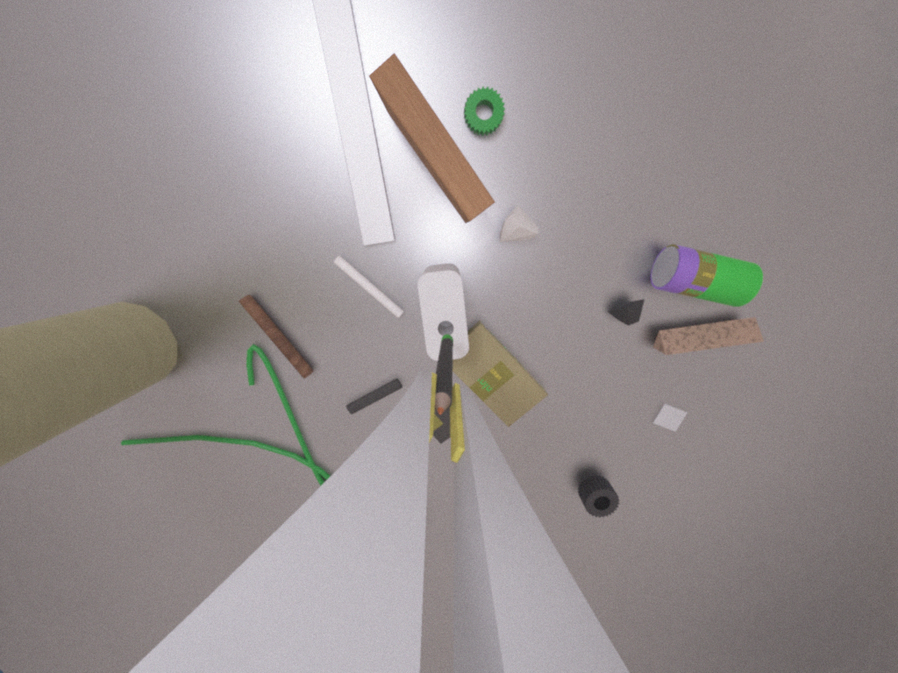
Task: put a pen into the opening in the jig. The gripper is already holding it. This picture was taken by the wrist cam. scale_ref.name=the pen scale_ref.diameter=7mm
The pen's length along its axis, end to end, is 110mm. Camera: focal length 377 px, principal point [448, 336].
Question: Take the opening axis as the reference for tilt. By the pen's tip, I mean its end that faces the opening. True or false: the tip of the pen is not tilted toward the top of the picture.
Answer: True

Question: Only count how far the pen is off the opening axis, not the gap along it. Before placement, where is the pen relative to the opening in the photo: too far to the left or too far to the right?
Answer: It's too far to the right.
